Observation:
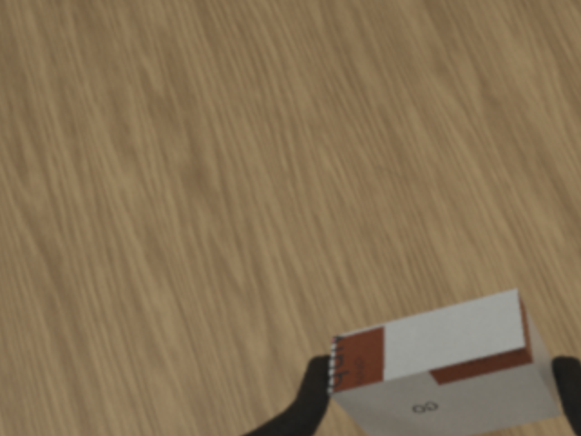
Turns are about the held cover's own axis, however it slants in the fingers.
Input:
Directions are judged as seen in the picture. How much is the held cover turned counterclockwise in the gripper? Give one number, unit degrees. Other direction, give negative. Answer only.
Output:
21.0
